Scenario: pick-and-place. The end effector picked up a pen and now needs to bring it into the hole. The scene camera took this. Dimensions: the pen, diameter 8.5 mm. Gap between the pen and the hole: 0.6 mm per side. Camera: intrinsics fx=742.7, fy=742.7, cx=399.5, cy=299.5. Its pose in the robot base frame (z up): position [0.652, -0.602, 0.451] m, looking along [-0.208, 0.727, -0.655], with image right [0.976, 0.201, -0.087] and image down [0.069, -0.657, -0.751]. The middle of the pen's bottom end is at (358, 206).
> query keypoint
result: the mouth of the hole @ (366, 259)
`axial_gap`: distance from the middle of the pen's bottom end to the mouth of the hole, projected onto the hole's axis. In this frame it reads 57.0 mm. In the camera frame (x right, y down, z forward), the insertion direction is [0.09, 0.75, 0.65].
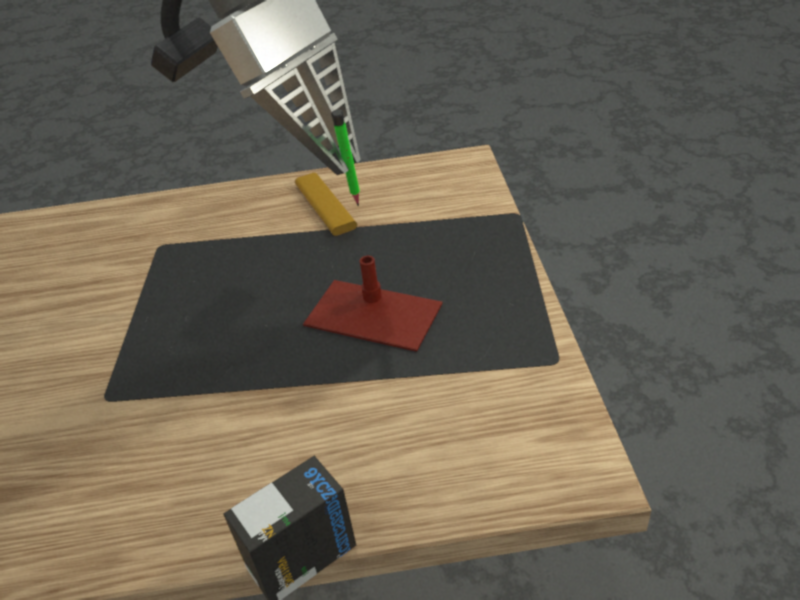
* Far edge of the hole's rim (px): (366, 256)
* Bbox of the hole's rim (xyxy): [361, 256, 372, 263]
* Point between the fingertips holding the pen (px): (348, 167)
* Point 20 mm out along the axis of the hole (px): (364, 241)
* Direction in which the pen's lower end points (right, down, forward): [0.10, 0.54, 0.84]
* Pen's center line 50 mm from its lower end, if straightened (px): (350, 153)
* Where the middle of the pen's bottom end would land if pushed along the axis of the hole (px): (366, 259)
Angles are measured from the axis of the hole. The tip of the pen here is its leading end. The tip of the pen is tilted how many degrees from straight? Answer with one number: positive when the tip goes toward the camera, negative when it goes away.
-16°
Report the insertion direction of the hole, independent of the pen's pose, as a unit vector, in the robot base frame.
[0.00, 0.00, -1.00]
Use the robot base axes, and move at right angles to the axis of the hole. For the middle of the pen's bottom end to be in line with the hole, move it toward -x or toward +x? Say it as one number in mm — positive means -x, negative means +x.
-1
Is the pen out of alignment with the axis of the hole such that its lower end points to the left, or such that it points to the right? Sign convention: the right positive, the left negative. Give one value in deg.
+3
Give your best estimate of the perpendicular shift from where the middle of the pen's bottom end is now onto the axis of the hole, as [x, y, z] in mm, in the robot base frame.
[0.9, -0.6, 0.0]
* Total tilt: 16°
